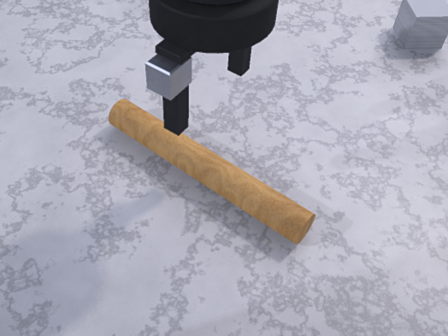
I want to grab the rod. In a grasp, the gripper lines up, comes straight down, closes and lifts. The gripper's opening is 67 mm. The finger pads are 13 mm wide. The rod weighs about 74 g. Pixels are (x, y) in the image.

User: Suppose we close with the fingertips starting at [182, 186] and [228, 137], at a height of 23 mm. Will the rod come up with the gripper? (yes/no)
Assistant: no
